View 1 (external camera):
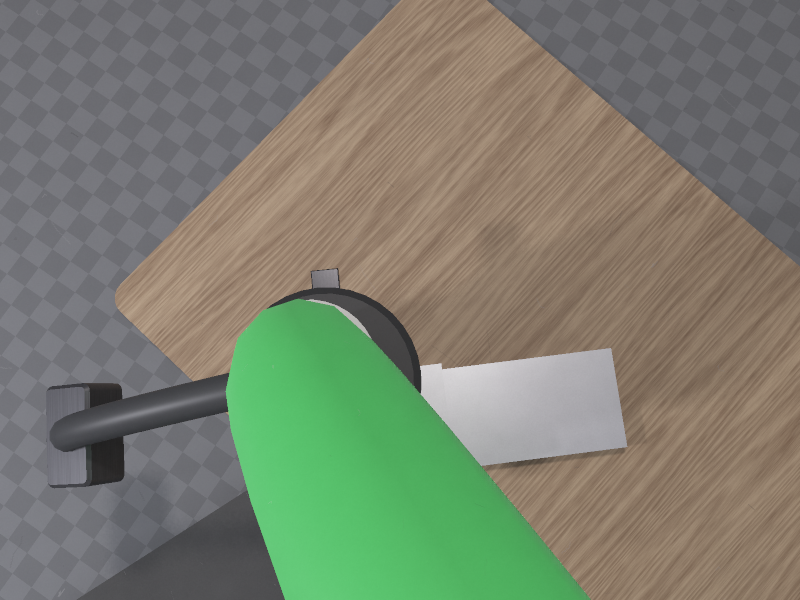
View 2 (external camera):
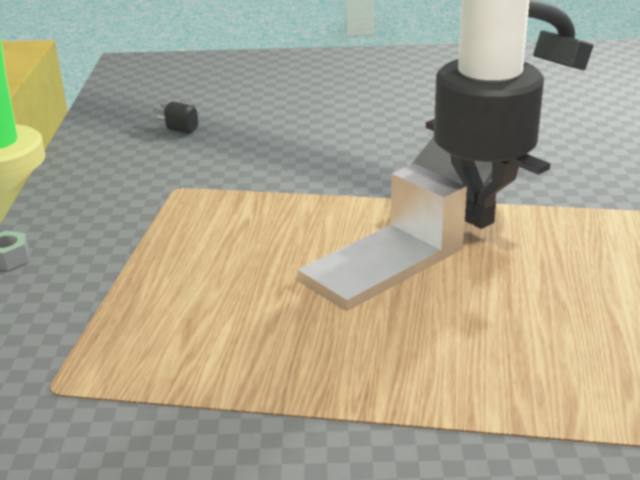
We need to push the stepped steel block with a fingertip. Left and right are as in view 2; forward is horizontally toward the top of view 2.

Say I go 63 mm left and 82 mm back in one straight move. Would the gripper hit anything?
Yes
